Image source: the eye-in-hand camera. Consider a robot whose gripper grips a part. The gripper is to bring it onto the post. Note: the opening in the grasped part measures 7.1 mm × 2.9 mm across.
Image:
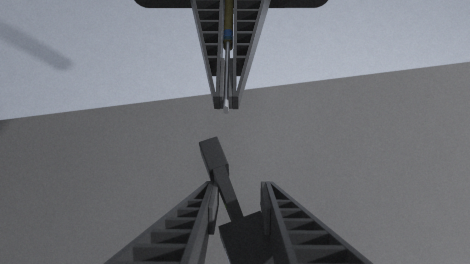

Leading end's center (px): [208, 146]
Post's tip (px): [225, 110]
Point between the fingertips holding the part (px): [239, 193]
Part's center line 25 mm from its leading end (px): [227, 193]
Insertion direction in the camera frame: [0.01, -0.85, 0.53]
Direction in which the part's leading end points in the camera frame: [-0.35, -0.79, 0.51]
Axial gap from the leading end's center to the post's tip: 24 mm
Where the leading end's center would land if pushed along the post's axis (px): [211, 104]

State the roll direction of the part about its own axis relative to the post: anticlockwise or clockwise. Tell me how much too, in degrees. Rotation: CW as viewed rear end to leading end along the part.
0 degrees

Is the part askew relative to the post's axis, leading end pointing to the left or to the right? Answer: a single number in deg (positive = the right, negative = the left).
-21

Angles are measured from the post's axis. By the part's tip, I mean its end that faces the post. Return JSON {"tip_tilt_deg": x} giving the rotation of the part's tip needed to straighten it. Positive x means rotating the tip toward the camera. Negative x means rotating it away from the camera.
{"tip_tilt_deg": 2}

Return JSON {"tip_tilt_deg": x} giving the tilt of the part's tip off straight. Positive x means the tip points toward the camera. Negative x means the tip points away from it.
{"tip_tilt_deg": -2}

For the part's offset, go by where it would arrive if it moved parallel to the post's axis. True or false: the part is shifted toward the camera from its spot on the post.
True

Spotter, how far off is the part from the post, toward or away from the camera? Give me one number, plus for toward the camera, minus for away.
+5 mm
